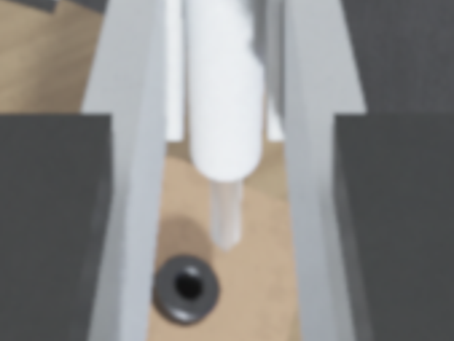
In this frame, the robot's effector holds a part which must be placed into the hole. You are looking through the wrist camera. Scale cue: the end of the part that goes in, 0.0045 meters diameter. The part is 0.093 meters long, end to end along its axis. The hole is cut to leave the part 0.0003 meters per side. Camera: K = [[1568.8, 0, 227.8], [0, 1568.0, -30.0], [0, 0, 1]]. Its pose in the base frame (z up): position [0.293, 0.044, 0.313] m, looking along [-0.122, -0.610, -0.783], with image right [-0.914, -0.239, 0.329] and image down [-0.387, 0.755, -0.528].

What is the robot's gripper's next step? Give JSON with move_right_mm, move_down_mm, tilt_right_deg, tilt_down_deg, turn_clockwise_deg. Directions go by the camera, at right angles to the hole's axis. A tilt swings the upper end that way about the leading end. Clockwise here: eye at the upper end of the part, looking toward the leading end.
{"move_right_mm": -1.3, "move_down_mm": 0.3, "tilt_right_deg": 19, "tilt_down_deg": -1, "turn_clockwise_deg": 0}
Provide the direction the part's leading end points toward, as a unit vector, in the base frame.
[-0.31, -0.11, -0.94]
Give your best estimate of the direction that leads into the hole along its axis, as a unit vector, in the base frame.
[0.00, 0.00, -1.00]
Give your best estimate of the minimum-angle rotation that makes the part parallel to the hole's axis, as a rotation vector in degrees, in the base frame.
[6, -18, 0]
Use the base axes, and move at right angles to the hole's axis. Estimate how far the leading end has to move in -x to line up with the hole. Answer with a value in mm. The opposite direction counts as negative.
-1.2
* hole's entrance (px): [189, 285]
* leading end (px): [225, 250]
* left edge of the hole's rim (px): [174, 283]
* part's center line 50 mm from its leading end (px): [225, 99]
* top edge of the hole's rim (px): [189, 270]
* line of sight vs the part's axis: 22°
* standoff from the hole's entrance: 14.3 mm
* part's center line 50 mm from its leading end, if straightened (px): [351, 101]
